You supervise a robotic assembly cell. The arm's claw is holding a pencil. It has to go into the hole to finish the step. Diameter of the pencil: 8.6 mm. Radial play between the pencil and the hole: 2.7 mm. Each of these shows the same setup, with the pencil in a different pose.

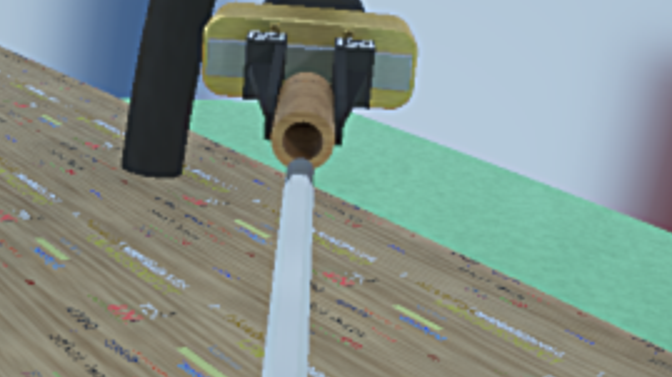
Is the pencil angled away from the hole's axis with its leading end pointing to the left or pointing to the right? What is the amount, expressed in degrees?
0 degrees
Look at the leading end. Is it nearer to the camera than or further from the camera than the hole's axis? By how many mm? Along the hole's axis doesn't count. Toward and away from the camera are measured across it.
0 mm
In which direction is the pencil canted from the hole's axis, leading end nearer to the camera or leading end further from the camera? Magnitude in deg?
0 degrees
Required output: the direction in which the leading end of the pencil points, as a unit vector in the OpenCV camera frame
[-0.02, -0.41, 0.91]

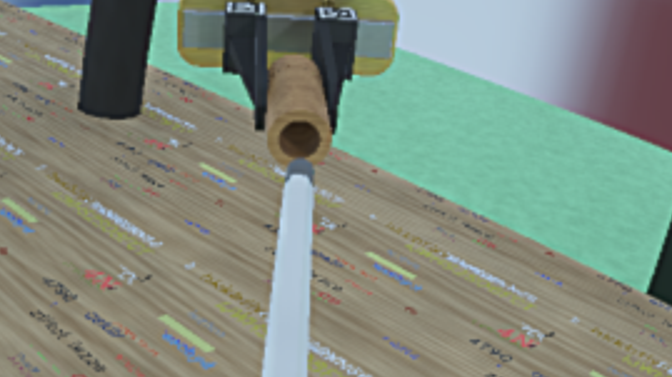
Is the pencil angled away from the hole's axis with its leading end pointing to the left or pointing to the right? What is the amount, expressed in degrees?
right, 3 degrees
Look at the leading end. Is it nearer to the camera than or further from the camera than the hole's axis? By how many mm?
0 mm
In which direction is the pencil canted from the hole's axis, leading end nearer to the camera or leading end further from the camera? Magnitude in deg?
further, 7 degrees
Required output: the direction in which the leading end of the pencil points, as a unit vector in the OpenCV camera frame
[-0.02, -0.41, 0.91]

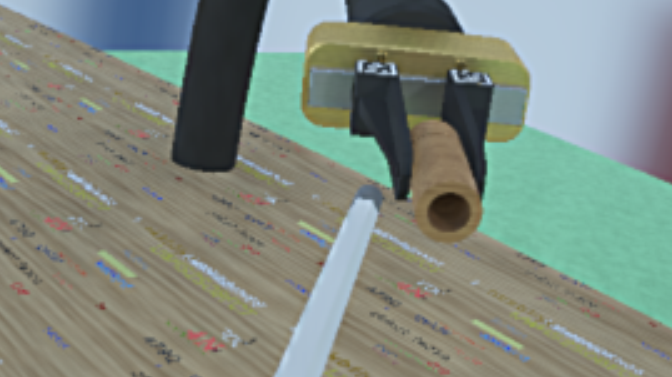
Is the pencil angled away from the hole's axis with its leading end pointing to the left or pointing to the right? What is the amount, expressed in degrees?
right, 8 degrees
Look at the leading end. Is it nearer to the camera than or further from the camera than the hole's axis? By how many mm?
nearer, 11 mm
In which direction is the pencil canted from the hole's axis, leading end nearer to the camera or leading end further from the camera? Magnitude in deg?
further, 9 degrees
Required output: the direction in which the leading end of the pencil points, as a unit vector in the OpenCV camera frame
[0.14, -0.35, 0.93]

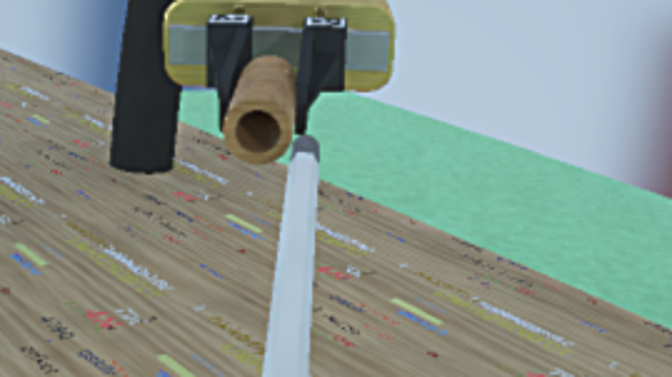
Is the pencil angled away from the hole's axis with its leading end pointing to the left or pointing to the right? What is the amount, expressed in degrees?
0 degrees
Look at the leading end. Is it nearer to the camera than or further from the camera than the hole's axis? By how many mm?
further, 2 mm
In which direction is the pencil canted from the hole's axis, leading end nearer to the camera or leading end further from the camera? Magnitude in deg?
nearer, 3 degrees
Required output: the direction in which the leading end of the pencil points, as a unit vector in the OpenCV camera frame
[-0.01, -0.47, 0.88]

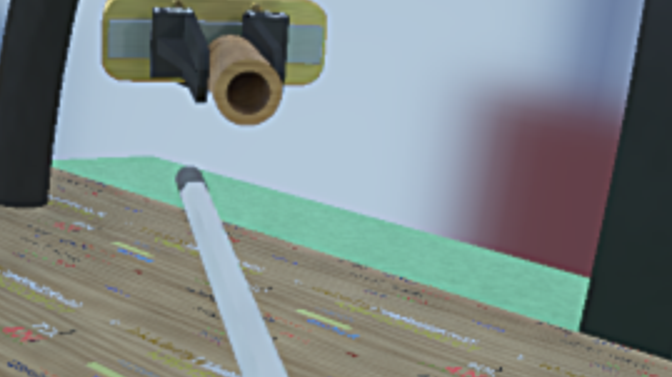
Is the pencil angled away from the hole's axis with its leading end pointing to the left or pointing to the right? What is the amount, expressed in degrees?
left, 3 degrees
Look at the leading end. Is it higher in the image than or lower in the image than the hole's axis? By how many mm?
lower, 23 mm
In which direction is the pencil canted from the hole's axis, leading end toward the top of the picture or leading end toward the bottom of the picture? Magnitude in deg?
up, 3 degrees
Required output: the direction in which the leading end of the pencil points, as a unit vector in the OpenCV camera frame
[-0.28, -0.39, 0.88]

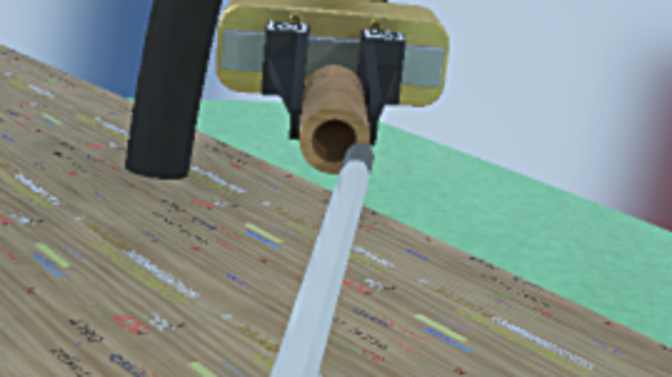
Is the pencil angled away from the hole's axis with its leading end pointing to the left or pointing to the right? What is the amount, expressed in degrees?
right, 8 degrees
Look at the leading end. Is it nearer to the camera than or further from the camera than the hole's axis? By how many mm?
further, 5 mm
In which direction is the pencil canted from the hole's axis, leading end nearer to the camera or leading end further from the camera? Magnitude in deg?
nearer, 2 degrees
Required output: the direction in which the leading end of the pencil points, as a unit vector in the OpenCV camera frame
[0.12, -0.45, 0.89]

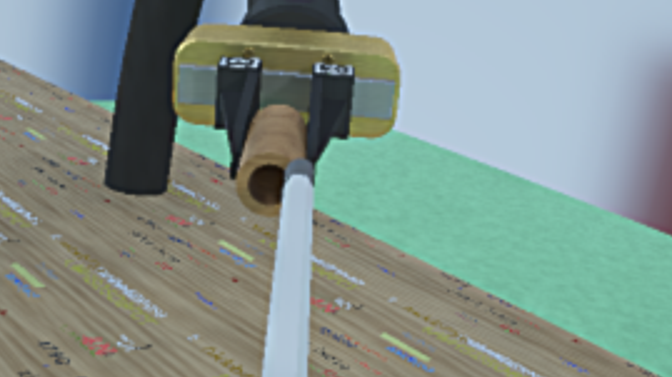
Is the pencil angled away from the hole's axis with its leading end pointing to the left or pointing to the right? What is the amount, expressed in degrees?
0 degrees
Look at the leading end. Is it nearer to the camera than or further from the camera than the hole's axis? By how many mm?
nearer, 7 mm
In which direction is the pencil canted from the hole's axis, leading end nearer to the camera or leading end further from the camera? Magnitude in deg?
0 degrees
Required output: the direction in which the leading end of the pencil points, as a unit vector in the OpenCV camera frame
[-0.02, -0.41, 0.91]

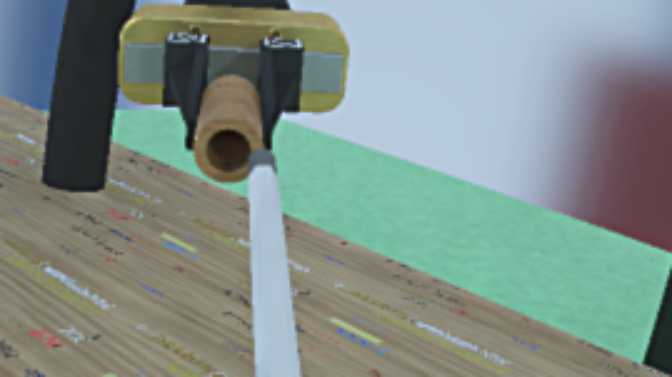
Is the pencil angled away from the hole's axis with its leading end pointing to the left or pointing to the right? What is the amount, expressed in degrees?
0 degrees
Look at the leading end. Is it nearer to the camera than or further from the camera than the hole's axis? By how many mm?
further, 2 mm
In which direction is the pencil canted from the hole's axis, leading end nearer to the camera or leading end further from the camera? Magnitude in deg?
nearer, 2 degrees
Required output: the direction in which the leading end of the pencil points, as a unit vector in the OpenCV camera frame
[-0.11, -0.43, 0.89]
